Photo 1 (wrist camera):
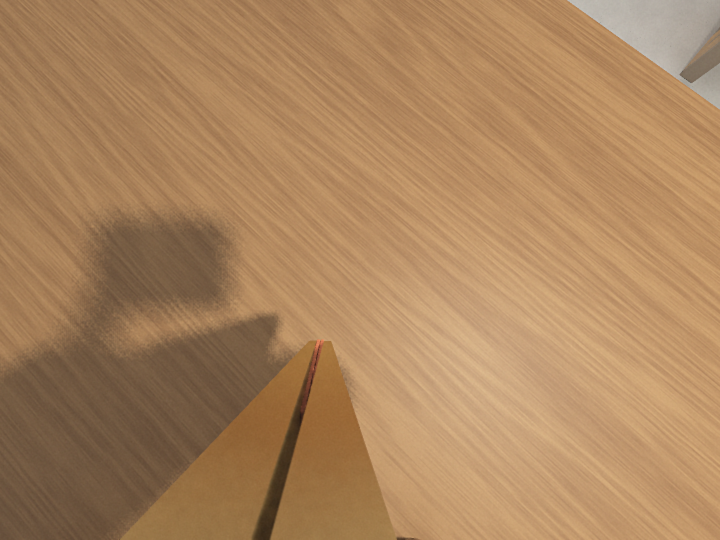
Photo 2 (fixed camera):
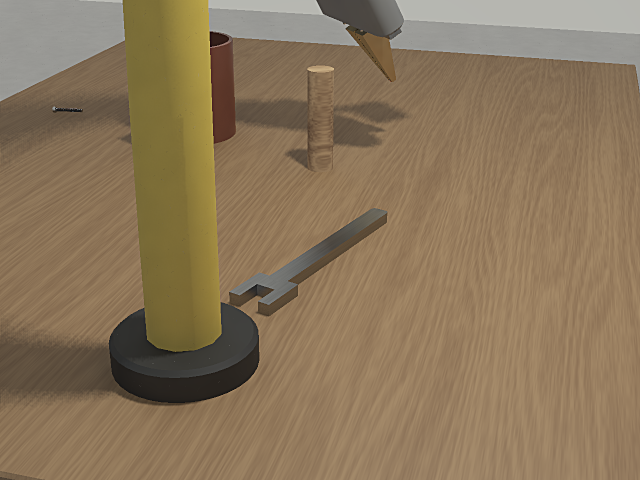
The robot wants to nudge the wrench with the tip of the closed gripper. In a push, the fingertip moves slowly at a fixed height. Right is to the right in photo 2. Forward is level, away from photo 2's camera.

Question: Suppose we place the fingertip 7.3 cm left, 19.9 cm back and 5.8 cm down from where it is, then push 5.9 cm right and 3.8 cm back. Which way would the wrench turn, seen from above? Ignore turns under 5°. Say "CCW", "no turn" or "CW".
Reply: CW
